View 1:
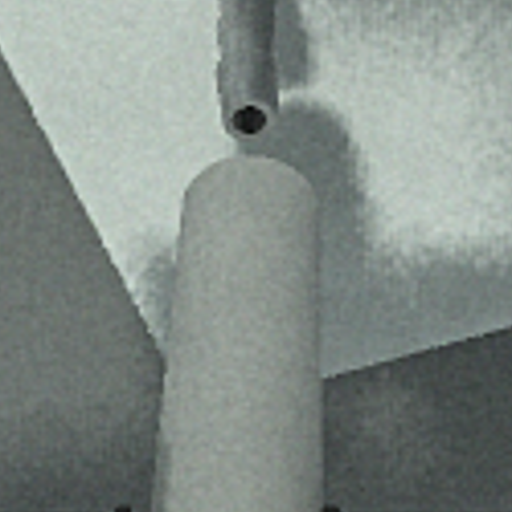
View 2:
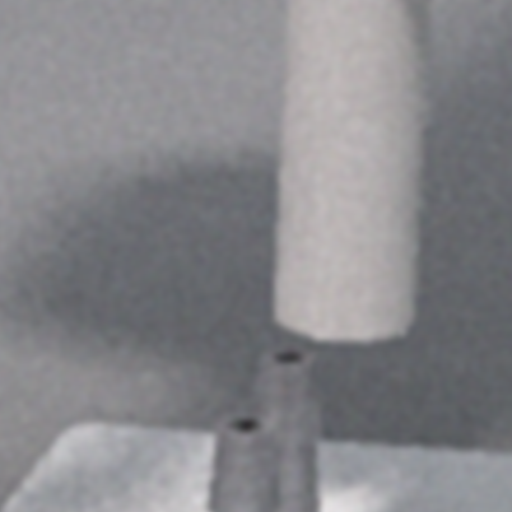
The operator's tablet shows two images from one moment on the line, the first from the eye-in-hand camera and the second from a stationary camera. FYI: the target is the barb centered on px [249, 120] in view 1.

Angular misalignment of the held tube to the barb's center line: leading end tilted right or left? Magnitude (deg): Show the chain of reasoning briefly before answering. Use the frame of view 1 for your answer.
Leading end at (251, 209)
20 mm back along its center line: (242, 391)
If it were straight, that would be at (254, 391)
The difference has a component of 12.4 px left
At about 14.5 px/mm, that's 12.4 / 14.5 = 0.9 mm
Its back end leans asin(0.9 / 20) = 3° that way, so its leading end points right
Answer: right, 3 degrees
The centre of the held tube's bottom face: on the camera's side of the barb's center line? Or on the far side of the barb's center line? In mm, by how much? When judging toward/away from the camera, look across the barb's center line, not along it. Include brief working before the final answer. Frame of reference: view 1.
View 1: leading end at (251, 209), barb at (249, 120)
View 2: leading end at (343, 318), barb at (288, 357)
Let g be the gap along the axis, d the offset away from view 1's camera, and s the offset to the right in view 1
s ≈ 0.1 mm
In view 1 it looks 7.0 mm out along the axis: 0.59 g + 0.81 d = 7.0
In view 2 it looks 3.0 mm out along the axis: 0.94 g + 0.28 d + 0.18 s = 3.0
Solving: g = 0.8 mm, d = 8.1 mm
Answer: far side, 8.1 mm
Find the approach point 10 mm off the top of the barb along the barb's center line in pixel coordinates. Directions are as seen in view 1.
(250, 201)
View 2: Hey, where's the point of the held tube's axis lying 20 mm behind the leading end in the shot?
(356, 70)
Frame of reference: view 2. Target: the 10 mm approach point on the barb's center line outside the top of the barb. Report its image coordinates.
(289, 230)
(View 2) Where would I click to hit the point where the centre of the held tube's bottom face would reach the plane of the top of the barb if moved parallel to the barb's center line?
(343, 327)
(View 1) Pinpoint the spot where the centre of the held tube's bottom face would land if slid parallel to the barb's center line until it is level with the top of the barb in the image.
(251, 203)
